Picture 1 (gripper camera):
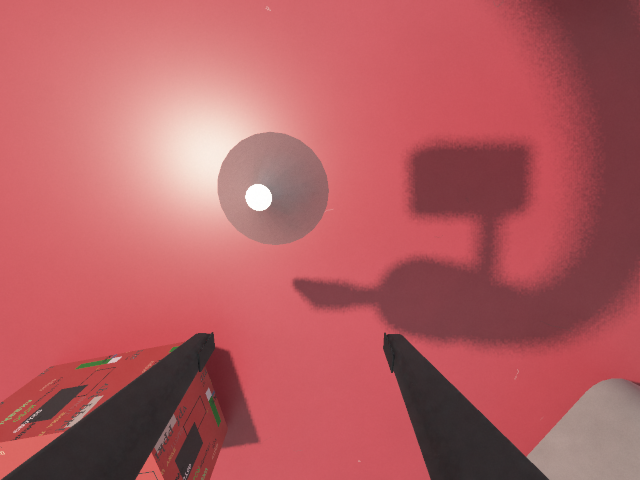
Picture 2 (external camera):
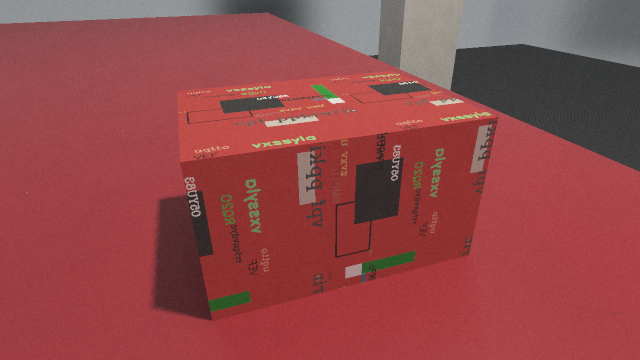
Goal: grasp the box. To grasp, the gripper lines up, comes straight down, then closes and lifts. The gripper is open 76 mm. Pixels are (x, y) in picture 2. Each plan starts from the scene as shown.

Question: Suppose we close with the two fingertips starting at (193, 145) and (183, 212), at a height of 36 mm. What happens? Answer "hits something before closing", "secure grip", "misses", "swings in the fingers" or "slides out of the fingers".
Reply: hits something before closing

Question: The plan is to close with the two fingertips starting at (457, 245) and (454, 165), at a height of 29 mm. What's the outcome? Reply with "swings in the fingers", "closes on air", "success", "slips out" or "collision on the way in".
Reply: slips out
